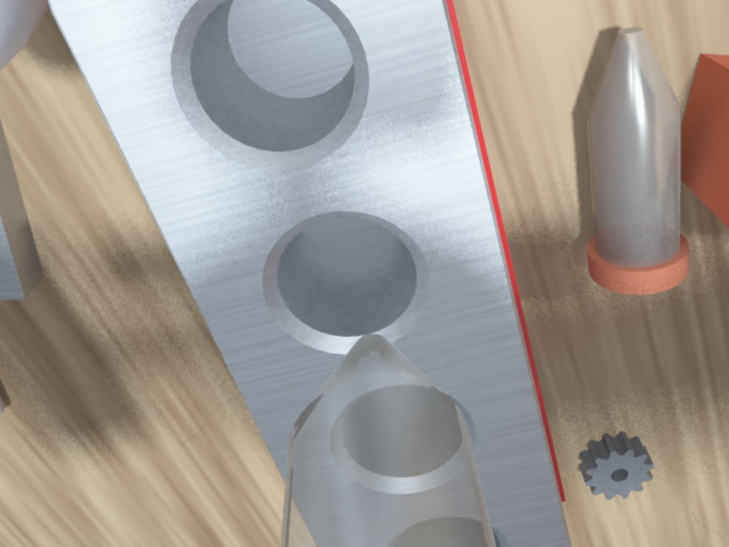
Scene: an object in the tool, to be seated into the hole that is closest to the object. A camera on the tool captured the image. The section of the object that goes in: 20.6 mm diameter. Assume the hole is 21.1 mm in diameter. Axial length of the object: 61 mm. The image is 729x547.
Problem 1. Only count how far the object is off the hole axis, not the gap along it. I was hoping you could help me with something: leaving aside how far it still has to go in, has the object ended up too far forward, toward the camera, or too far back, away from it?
back

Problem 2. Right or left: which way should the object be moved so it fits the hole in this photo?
left

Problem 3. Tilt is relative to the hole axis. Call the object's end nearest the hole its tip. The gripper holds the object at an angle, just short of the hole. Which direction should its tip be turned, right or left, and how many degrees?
Right, 3 degrees

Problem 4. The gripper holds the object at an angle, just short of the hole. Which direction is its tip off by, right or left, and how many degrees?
Left, 3 degrees
